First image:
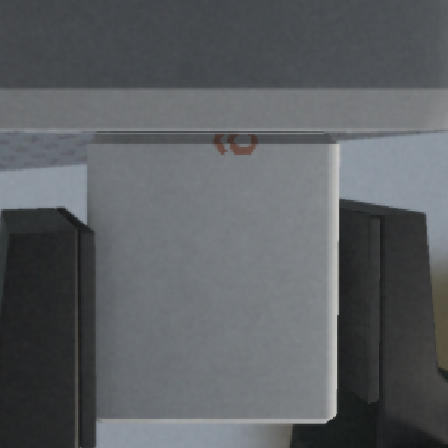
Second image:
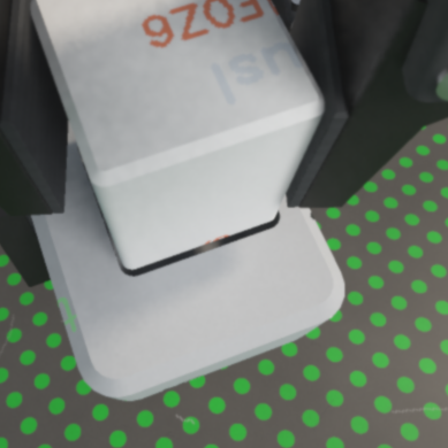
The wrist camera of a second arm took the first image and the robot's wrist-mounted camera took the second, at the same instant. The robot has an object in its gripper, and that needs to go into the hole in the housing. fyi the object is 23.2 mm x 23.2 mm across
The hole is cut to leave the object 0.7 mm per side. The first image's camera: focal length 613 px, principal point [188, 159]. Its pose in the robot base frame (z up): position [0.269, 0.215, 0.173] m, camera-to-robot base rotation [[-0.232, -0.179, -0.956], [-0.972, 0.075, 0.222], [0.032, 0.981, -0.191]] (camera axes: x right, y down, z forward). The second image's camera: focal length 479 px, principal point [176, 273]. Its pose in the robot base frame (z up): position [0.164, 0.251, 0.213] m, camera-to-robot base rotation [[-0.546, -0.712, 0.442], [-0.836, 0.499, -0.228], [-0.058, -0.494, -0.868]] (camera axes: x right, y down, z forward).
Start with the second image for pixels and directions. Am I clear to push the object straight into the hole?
Yes. It's lined up and straight, so guide it straight in.
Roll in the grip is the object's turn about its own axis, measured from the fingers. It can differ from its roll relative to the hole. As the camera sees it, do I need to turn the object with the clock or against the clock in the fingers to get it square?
with
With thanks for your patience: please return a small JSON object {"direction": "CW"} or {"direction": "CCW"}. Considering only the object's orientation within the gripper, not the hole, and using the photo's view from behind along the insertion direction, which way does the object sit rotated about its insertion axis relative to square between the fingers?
{"direction": "CCW"}
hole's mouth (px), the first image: [210, 132]
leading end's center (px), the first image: [209, 133]
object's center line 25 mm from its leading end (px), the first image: [208, 361]
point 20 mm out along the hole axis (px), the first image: [210, 314]
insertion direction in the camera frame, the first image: [0.00, -1.00, -0.04]
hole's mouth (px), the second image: [176, 179]
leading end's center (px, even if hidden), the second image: [174, 178]
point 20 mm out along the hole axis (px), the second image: [174, 93]
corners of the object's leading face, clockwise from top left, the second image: [86, 142], [214, 100], [268, 216], [130, 265]
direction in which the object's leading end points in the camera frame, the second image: [0.01, 0.29, 0.96]
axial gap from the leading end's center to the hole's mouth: 0.2 mm
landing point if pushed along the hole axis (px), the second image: [174, 179]
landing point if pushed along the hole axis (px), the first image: [209, 132]
